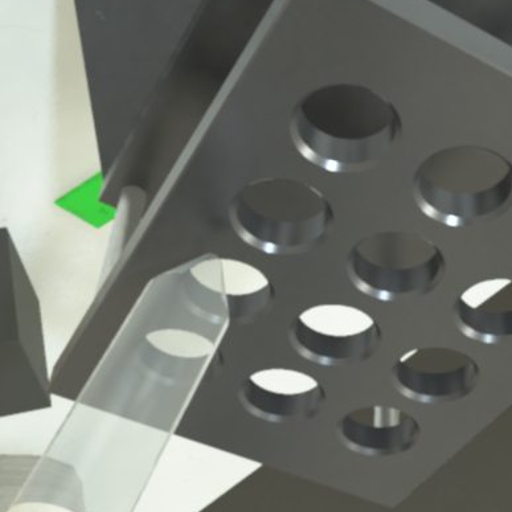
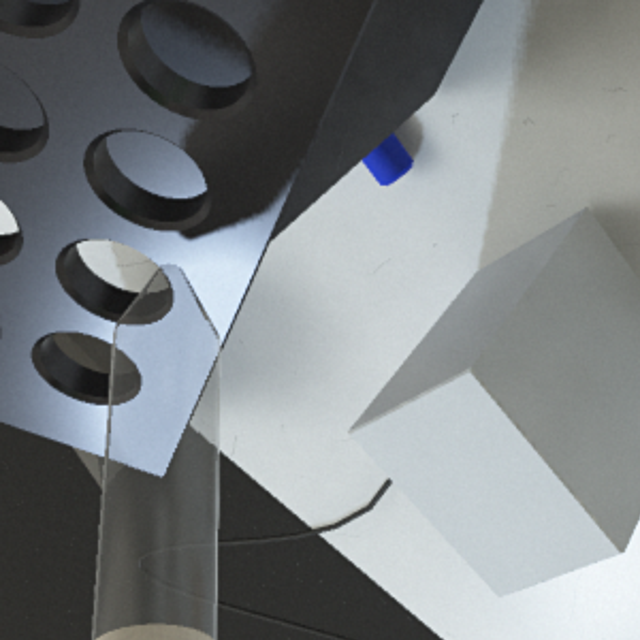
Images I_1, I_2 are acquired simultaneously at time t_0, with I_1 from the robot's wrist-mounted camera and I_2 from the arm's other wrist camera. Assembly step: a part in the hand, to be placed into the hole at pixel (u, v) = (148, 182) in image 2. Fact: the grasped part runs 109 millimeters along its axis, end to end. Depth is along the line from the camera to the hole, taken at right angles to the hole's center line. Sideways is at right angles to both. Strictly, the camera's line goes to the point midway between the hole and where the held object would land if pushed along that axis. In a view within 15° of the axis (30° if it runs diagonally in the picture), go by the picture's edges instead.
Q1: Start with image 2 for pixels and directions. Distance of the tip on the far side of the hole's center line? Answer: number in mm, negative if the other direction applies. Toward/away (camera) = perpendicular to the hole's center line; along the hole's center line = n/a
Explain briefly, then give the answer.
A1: Image 2: tip at (170, 272), hole at (148, 182)
Image 1: tip at (212, 262), hole at (226, 293)
Let g be the gap along the axis, d the offset away from image 2's camera, and s the offset to the right in image 2
s ≈ 6.6 mm
In image 2 it looks 9.2 mm out along the axis: 0.67 g + 0.75 d - 0.02 s = 9.2
In image 1 it looks -4.2 mm out along the axis: 0.75 g - 0.62 d - 0.25 s = -4.2
Solving: g = 4.0 mm, d = 8.9 mm
Final answer: 8.9

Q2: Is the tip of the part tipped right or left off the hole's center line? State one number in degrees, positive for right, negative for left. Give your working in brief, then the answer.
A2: Tip at (170, 272)
30 mm back along its center line: (162, 462)
If it were straight, that would be at (98, 440)
The difference has a component of 68.6 px right
At about 9.35 px/mm, that's 68.6 / 9.35 = 7.3 mm
Its rear end leans asin(7.3 / 30) = 14° that way, so its tip points left
Final answer: -14

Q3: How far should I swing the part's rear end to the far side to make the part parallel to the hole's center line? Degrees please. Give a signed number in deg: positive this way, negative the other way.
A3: -2
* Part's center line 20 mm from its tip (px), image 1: (163, 348)
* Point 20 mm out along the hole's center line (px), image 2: (98, 285)
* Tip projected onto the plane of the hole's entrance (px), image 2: (179, 252)
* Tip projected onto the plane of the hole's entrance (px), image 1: (215, 243)

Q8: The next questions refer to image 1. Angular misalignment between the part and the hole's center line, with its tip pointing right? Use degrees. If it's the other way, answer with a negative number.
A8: 13
